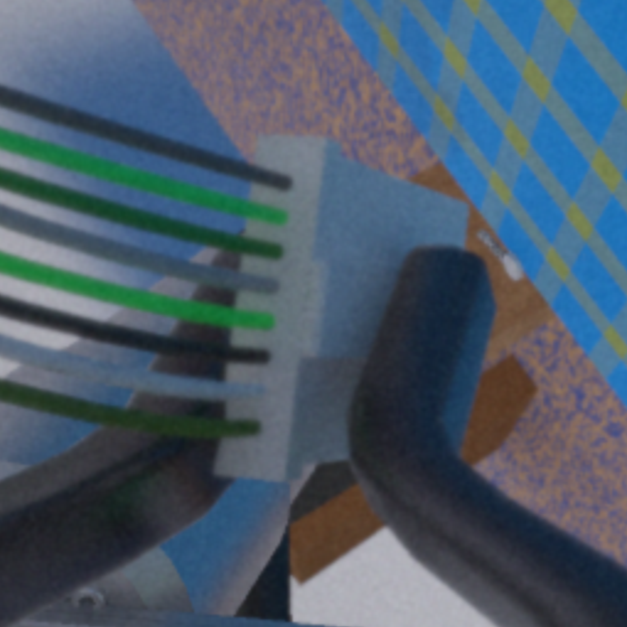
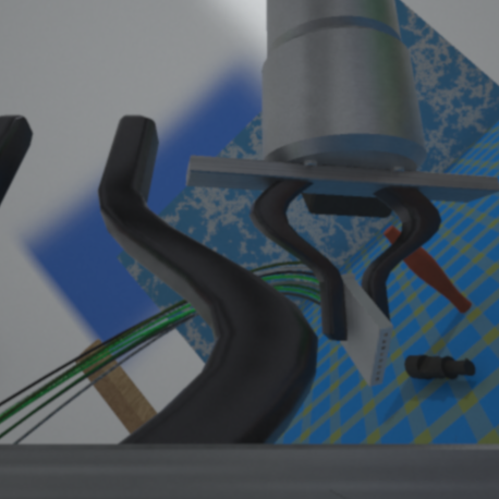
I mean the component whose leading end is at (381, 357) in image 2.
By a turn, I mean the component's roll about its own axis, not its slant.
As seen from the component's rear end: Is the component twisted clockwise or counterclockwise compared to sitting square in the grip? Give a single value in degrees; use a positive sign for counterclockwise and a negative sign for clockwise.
-5
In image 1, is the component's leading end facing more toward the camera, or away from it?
away
